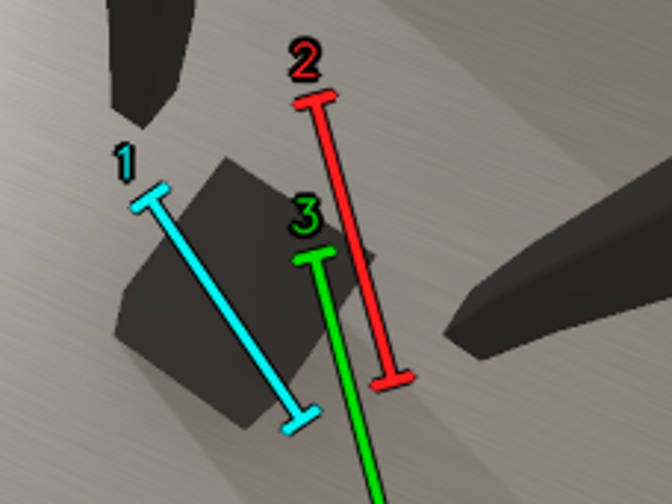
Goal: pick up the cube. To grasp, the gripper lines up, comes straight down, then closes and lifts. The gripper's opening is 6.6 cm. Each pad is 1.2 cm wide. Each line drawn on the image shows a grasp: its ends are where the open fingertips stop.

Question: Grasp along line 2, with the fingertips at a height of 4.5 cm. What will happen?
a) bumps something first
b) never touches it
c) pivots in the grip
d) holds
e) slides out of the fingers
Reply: b
